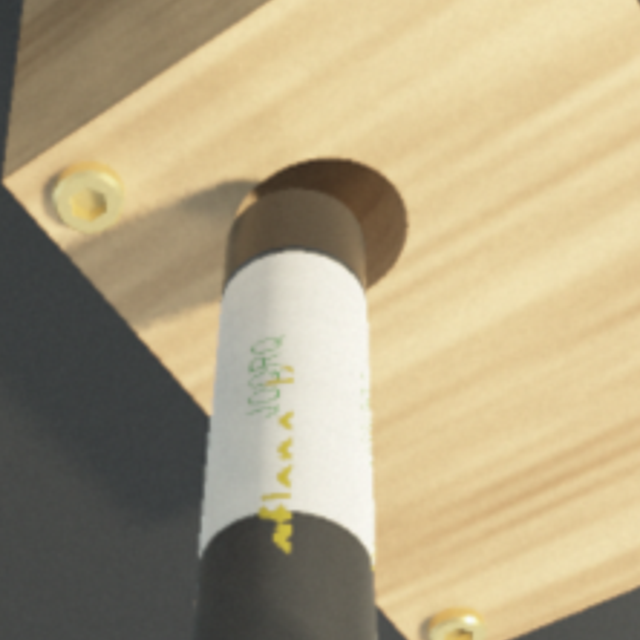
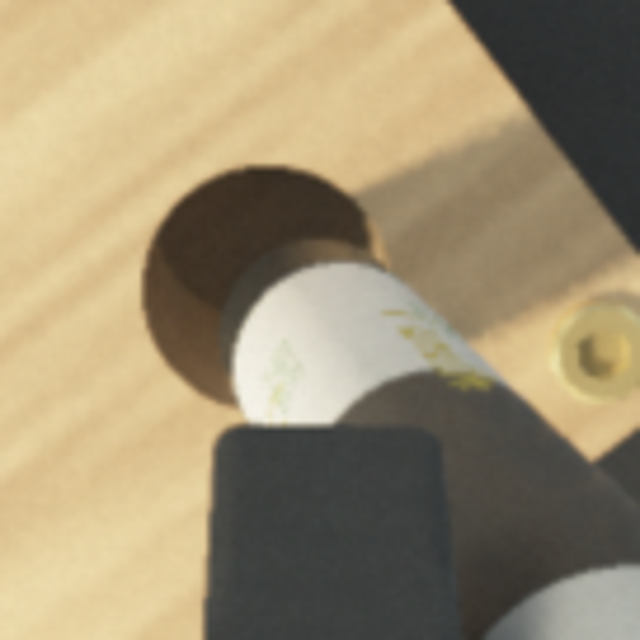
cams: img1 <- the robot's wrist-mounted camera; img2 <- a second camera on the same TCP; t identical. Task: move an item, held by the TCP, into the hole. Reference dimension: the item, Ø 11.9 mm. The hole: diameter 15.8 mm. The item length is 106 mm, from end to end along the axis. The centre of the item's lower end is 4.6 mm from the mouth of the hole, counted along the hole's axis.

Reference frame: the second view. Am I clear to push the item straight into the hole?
No. Swing the item's rear end 5 degrees to the left, pivoting on its leading end. Move the item 3 mm to the left and 2 mm toward the top of the picture. Then slide it straight in.

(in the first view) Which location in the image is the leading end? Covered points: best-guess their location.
x=294, y=243

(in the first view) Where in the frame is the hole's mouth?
x=319, y=234

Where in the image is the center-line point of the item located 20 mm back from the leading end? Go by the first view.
x=290, y=384

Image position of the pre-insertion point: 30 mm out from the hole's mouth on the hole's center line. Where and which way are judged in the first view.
x=353, y=454

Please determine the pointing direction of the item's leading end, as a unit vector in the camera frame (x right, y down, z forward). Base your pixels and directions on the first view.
[0.13, -0.69, 0.71]

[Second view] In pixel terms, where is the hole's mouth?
x=266, y=289

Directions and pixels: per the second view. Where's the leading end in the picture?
x=315, y=333

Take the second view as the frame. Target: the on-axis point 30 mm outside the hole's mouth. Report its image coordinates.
x=281, y=382

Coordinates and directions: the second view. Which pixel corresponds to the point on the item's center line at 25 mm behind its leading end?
x=381, y=422

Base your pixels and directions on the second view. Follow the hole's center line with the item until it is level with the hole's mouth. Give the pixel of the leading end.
x=311, y=321

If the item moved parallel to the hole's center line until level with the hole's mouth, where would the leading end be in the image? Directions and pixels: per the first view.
x=290, y=214

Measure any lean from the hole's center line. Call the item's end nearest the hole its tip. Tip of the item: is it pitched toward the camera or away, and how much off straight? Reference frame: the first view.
Away, 2°

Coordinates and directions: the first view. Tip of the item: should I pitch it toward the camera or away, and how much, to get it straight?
Toward, 2°
